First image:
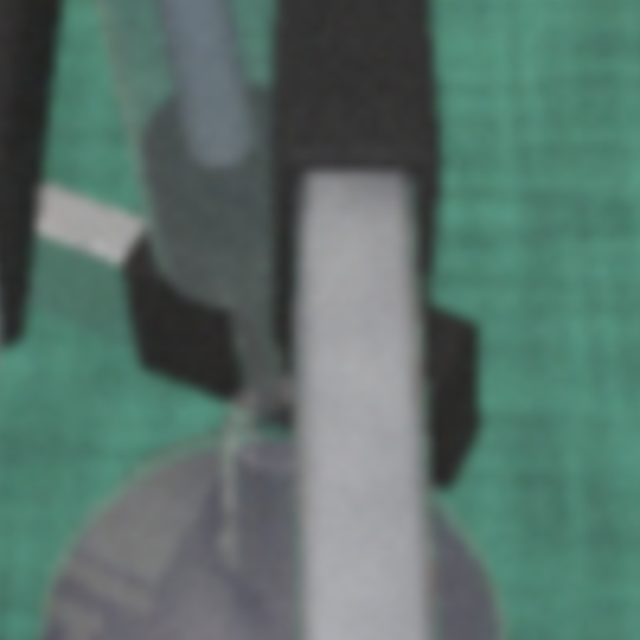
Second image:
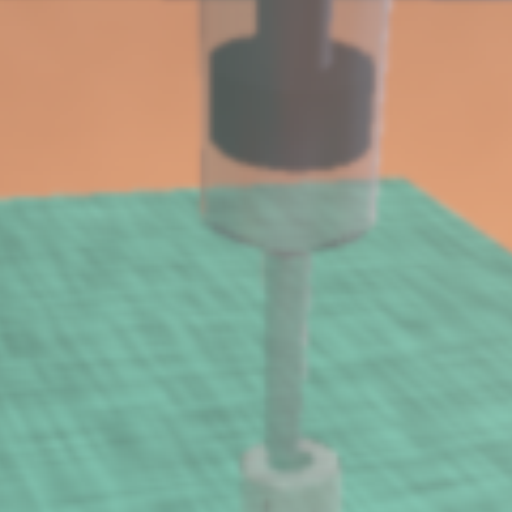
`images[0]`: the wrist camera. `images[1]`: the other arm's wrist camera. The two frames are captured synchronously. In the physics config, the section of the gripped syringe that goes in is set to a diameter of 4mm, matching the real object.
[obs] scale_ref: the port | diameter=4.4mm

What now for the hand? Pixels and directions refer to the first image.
Tilt the gripped syringe's tail end 7 degrees right, pivoting on its tip. Move the gripped syringe 0.8 mm right and 1.0 mm towards the camera. Then push it straight in.
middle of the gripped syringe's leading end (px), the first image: [268, 398]
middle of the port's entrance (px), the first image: [277, 420]
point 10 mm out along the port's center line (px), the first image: [278, 352]
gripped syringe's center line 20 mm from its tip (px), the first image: [242, 257]
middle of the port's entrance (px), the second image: [289, 459]
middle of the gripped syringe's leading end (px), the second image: [282, 449]
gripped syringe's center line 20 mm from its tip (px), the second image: [287, 245]
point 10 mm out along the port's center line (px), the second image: [286, 359]
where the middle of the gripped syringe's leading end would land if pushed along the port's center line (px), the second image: [282, 466]
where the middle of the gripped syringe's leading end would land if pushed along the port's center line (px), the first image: [268, 409]

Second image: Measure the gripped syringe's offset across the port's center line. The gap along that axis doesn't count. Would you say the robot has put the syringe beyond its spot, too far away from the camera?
No

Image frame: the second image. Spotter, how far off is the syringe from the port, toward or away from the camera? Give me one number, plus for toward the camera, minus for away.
+1.1 mm

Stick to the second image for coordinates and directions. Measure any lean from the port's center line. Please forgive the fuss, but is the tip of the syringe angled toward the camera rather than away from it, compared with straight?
No

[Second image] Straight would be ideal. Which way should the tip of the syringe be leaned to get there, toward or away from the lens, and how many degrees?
Toward the lens, 6°
